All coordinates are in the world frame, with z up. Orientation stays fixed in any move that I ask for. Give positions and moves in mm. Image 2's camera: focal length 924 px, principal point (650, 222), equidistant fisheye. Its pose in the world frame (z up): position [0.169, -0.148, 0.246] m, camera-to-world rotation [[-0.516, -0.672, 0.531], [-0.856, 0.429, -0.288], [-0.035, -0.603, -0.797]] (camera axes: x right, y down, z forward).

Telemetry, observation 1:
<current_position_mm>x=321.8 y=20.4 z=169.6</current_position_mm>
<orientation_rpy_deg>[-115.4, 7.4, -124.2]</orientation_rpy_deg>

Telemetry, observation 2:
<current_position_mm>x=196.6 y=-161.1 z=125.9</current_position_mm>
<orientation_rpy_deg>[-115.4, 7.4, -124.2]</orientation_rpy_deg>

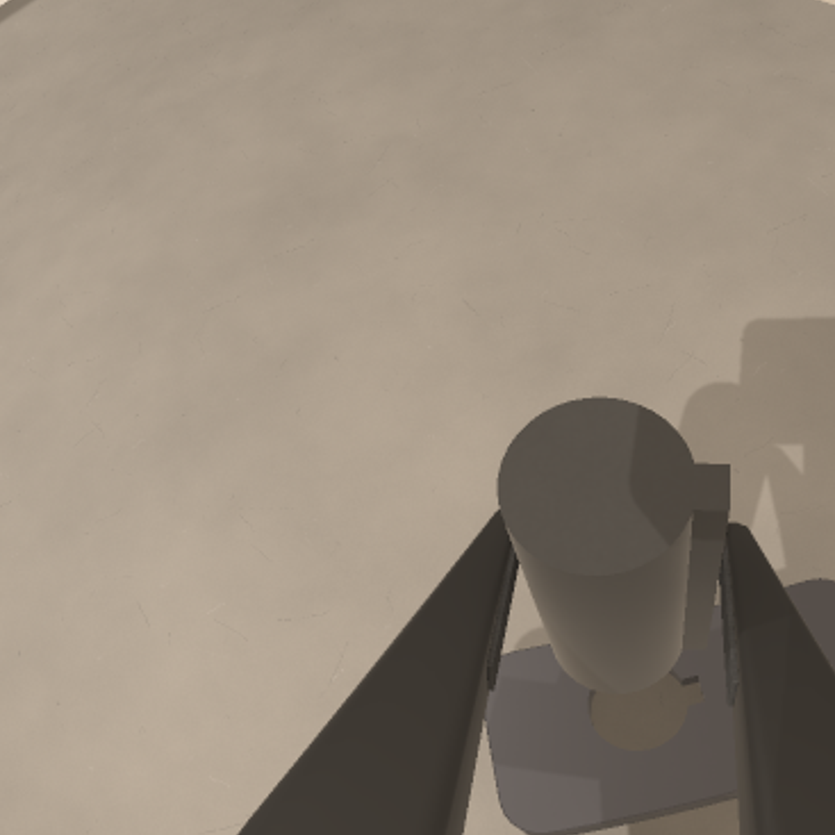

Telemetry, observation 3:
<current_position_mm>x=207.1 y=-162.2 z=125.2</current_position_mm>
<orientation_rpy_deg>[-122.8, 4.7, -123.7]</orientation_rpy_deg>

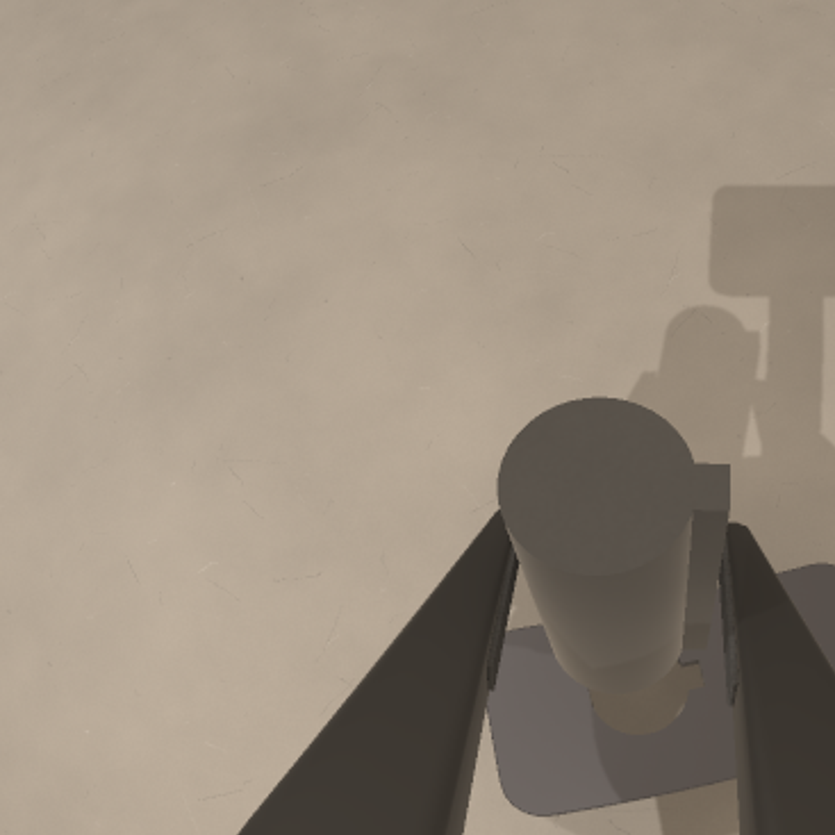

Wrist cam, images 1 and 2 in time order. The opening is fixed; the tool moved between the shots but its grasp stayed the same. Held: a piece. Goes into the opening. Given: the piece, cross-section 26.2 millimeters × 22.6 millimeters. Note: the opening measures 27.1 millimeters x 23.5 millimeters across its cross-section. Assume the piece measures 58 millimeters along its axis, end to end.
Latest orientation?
[-122.8, 4.7, -123.7]
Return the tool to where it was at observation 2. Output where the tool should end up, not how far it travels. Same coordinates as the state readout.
x=196.6 y=-161.1 z=125.9
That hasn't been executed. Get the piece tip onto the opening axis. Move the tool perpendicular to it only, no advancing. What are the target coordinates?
x=207.0 y=-162.5 z=125.2
